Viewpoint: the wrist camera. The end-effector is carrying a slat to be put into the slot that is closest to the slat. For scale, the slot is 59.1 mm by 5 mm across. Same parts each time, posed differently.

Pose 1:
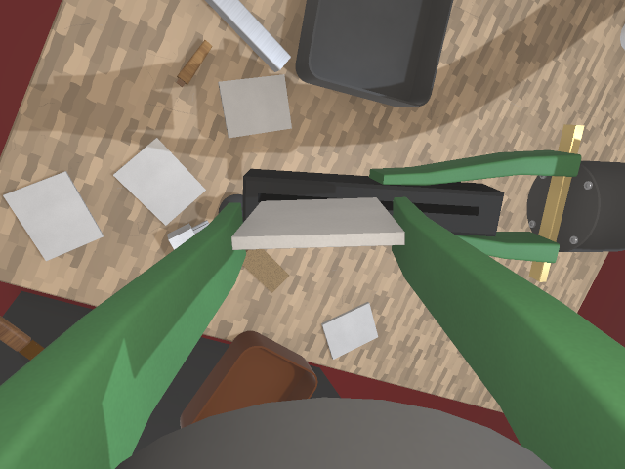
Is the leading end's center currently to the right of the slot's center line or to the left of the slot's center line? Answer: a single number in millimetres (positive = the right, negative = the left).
3
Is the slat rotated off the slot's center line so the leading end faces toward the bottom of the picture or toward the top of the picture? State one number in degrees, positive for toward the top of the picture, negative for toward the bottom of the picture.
-3
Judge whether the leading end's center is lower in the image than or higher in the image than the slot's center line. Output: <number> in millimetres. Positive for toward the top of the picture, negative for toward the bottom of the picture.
1
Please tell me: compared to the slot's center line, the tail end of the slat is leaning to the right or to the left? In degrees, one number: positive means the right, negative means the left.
-2
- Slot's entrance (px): [312, 201]

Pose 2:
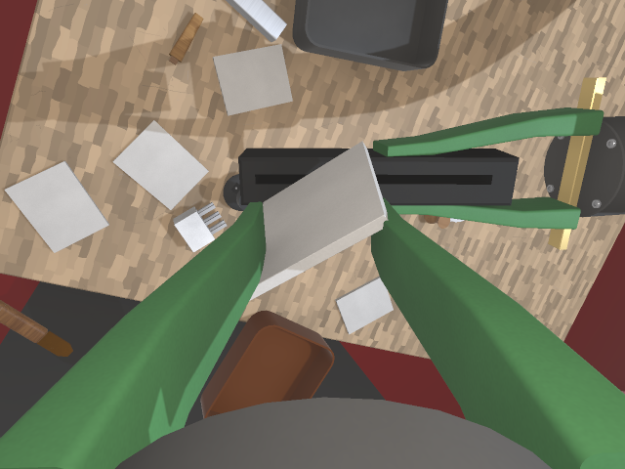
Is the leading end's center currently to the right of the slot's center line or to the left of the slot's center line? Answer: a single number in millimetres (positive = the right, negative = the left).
0
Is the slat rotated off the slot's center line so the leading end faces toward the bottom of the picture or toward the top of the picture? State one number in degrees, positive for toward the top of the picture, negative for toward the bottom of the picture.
11
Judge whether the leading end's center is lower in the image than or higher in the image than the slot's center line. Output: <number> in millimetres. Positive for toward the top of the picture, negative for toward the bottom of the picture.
3
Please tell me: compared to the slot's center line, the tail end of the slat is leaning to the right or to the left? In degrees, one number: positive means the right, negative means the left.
0
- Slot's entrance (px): [313, 179]

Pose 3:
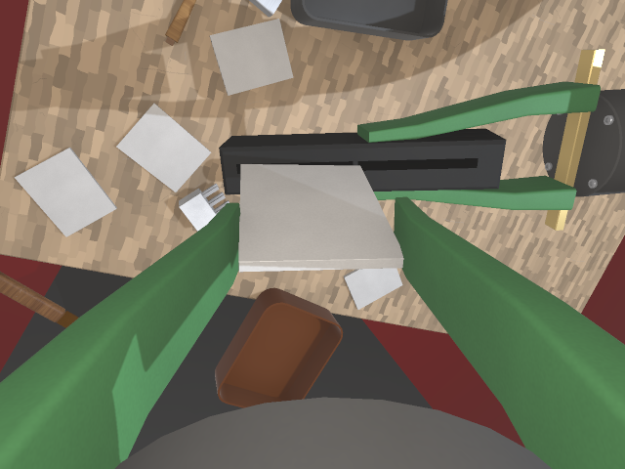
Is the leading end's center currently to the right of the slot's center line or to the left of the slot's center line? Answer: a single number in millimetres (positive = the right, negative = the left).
4
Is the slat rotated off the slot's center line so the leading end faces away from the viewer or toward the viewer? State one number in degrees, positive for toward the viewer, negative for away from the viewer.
8
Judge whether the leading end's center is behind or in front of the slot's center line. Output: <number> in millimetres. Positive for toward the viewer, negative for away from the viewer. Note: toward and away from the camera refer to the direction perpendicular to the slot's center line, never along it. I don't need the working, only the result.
2
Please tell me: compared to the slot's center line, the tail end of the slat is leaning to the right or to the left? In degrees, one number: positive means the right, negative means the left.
13
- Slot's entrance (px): [294, 167]

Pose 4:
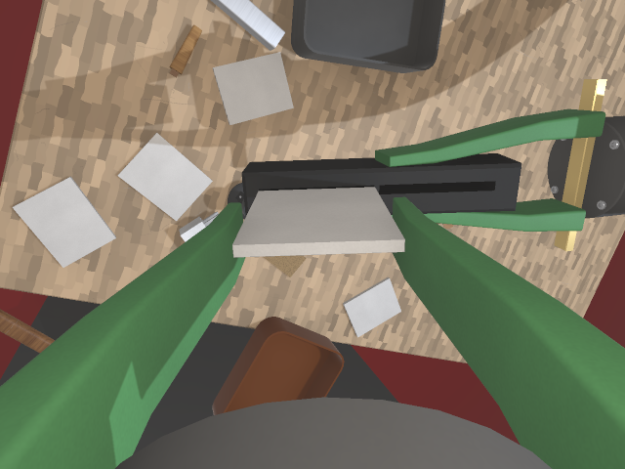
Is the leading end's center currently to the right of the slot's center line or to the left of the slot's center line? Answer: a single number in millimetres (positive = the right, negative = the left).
0
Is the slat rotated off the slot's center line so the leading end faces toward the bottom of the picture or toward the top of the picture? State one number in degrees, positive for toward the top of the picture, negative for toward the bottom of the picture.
0
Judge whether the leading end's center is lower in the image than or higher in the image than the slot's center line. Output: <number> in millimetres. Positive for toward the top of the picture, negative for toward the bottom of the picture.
0
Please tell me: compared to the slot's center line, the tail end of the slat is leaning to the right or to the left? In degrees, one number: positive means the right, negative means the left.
0
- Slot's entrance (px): [316, 192]
